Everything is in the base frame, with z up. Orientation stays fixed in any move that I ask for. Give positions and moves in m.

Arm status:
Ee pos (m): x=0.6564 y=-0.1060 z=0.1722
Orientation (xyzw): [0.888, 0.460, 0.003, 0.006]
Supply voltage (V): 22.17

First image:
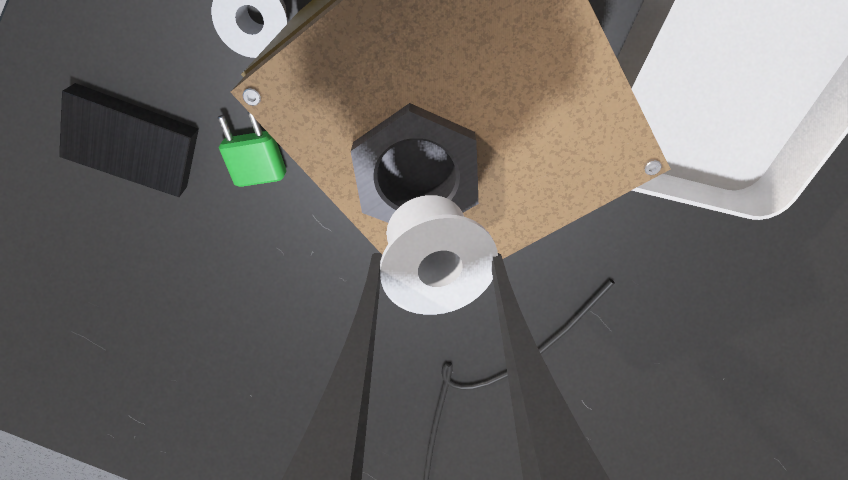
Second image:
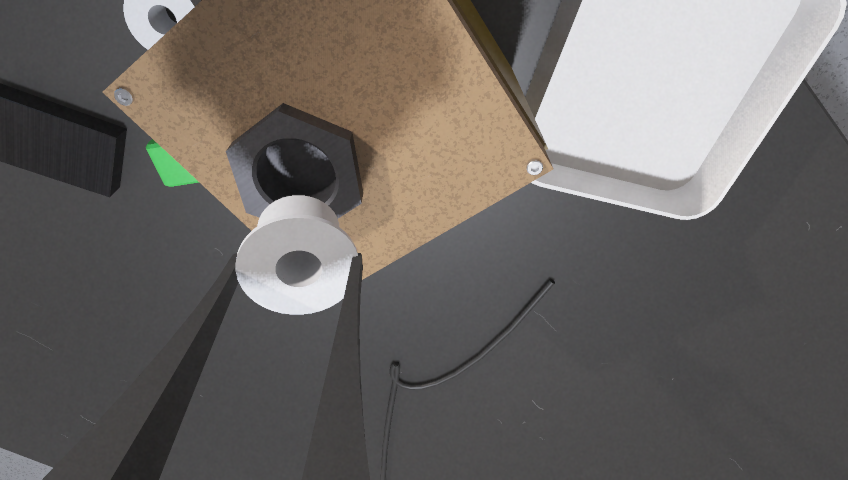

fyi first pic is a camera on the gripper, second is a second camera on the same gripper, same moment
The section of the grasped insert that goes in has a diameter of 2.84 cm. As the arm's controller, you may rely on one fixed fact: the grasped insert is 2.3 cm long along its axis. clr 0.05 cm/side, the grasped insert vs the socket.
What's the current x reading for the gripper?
0.6564 m
